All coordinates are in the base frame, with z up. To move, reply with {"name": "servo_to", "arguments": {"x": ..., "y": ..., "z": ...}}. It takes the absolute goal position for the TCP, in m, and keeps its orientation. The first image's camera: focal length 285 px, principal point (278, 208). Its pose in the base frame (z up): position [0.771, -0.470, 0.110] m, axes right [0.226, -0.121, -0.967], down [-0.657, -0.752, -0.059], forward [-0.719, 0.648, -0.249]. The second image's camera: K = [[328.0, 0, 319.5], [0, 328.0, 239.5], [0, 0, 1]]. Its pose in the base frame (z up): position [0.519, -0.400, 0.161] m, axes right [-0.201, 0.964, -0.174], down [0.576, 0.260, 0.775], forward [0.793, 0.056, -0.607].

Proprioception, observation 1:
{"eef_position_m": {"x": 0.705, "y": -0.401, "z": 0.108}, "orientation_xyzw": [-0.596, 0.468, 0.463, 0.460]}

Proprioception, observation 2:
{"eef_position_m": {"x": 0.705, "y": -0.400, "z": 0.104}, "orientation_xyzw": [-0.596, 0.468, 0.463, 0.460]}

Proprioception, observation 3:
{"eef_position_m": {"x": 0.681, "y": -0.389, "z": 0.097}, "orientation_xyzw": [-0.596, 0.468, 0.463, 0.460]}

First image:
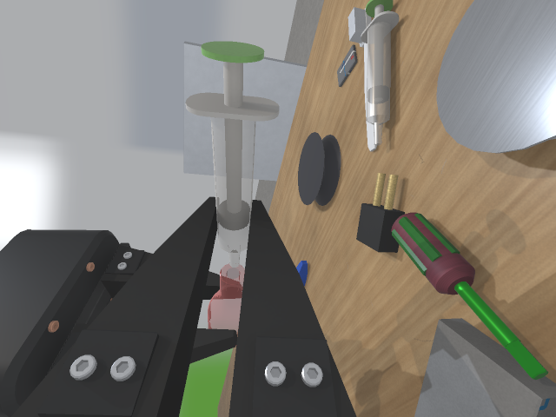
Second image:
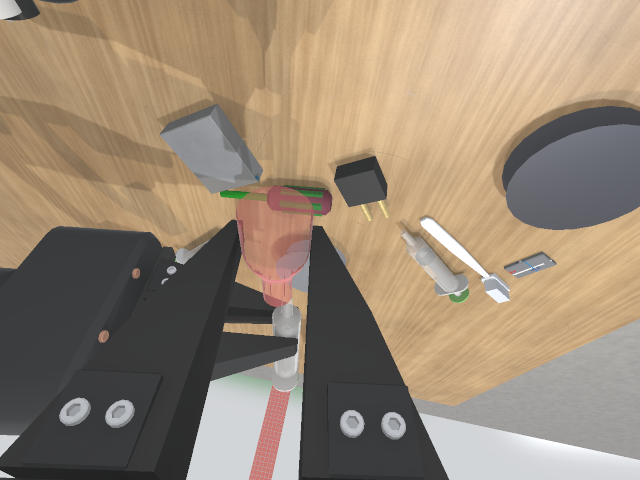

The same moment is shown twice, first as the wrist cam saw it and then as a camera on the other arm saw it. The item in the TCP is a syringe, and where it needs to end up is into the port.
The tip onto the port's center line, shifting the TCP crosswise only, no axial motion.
{"name": "servo_to", "arguments": {"x": 0.682, "y": -0.393, "z": 0.098}}

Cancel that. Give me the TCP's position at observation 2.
{"x": 0.705, "y": -0.400, "z": 0.104}
